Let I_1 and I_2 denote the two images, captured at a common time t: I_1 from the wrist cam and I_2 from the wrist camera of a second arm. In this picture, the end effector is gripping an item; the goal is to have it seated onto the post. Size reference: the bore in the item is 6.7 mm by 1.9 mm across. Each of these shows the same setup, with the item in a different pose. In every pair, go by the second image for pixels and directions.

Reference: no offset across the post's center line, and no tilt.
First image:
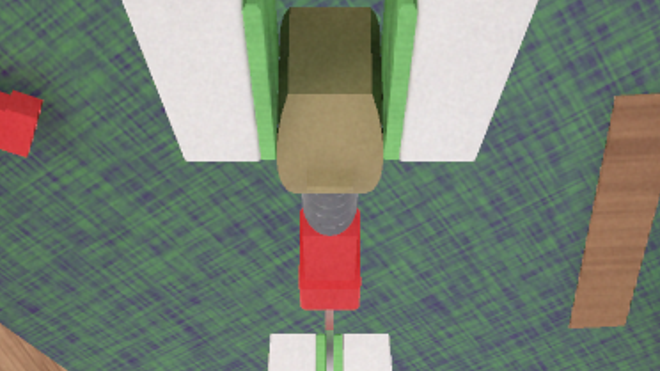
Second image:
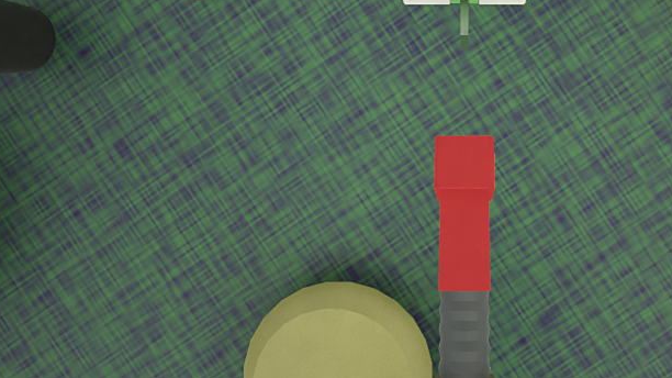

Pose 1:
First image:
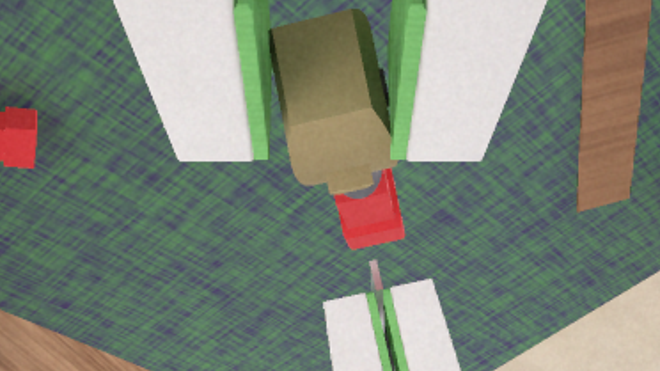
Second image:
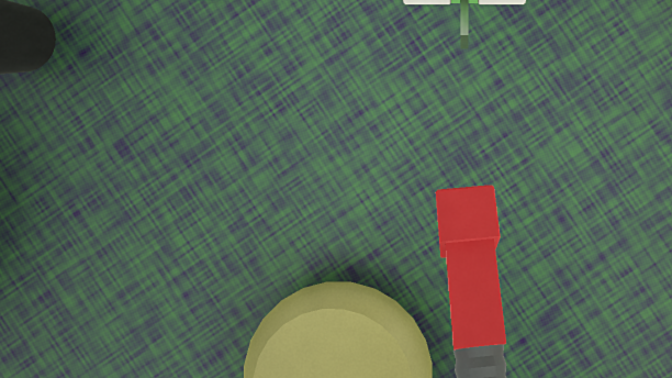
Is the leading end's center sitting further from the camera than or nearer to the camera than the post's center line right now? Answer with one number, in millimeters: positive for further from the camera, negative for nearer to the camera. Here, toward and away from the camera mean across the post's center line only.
+3

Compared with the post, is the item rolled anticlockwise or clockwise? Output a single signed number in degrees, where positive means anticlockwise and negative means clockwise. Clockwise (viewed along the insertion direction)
-2

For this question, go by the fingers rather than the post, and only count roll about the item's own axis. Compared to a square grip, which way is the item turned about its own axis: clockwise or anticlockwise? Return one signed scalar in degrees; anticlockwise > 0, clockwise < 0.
+11

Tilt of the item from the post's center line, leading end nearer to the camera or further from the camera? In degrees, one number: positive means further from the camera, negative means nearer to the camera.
+6

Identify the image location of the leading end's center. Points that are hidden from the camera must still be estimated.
[463, 198]

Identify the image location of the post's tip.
[464, 42]

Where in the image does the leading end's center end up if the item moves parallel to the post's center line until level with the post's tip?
[463, 49]

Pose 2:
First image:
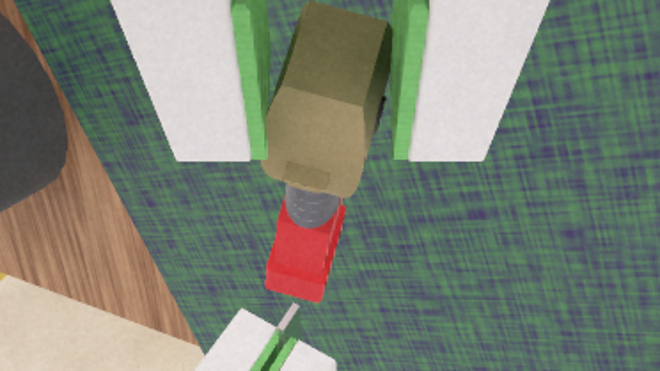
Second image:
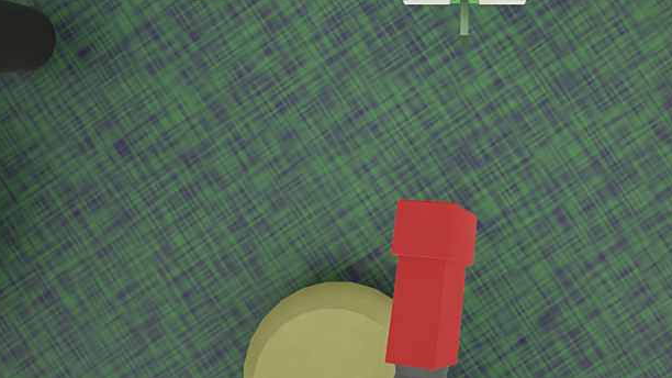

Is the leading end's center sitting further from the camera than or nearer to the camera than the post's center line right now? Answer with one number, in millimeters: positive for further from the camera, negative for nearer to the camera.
+1

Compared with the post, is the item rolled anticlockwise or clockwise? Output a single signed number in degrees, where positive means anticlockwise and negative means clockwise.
+16

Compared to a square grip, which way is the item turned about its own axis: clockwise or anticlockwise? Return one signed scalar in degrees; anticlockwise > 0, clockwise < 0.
-15

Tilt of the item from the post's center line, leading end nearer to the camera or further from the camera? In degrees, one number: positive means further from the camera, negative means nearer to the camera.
0

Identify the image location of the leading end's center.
[439, 207]

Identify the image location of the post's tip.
[464, 42]

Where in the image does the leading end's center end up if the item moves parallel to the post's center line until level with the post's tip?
[442, 43]

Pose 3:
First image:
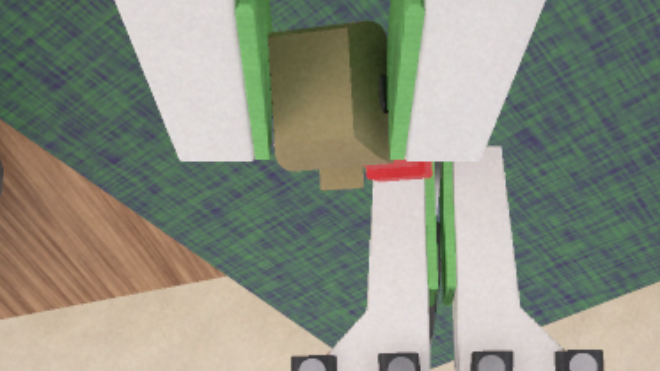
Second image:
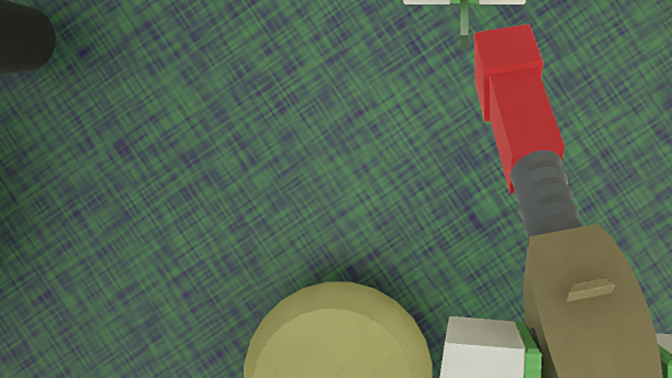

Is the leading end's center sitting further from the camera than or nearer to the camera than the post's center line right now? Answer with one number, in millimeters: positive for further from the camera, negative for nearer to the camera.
-4

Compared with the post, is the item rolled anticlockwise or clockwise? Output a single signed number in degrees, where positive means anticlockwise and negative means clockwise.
0

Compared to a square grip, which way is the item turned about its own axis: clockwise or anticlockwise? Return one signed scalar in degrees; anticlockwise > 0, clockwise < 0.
+4

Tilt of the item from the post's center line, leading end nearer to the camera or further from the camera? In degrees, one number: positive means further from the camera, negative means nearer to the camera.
+19

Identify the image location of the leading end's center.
[501, 55]

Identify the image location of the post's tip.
[464, 42]

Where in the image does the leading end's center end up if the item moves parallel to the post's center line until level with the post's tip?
[500, 33]

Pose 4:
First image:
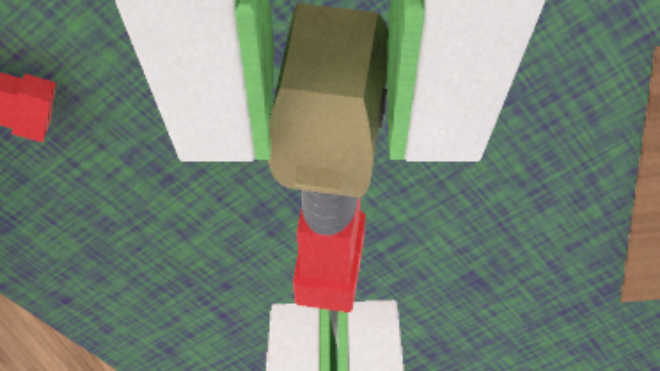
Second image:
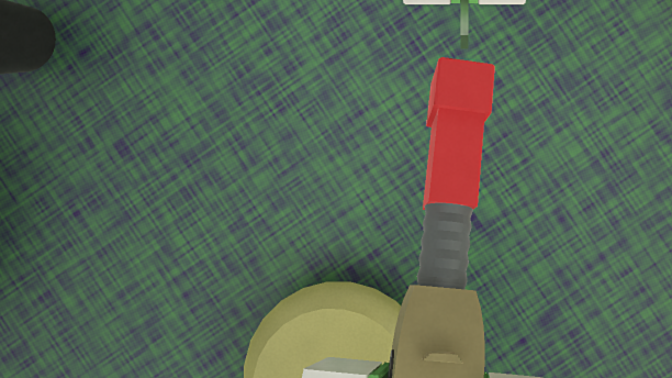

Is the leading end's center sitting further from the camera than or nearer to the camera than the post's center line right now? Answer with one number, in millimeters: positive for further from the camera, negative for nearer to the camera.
-1

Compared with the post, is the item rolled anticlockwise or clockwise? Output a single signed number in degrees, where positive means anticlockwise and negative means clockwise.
-9

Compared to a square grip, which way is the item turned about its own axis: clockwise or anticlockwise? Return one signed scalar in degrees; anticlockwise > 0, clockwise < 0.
-9

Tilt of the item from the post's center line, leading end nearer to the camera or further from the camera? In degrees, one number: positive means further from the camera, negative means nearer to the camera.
0

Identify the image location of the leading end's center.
[461, 74]

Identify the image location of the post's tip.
[464, 42]

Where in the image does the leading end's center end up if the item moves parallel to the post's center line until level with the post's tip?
[461, 39]

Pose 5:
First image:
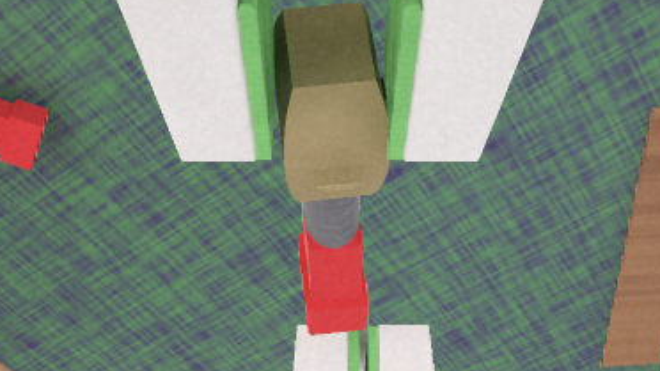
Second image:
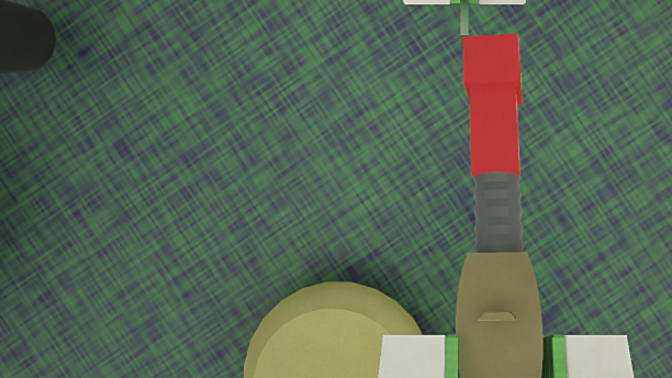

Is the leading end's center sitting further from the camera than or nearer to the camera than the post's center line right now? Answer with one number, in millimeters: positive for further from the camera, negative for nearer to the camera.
0

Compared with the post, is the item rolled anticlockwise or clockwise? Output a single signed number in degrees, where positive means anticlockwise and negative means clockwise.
+7

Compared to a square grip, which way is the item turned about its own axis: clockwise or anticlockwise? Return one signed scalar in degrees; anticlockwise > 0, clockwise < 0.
+7

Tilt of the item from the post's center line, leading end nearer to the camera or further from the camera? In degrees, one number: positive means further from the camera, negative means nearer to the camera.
0

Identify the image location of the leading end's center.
[493, 50]

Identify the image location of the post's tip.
[464, 42]

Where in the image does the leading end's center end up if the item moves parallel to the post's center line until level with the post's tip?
[492, 42]
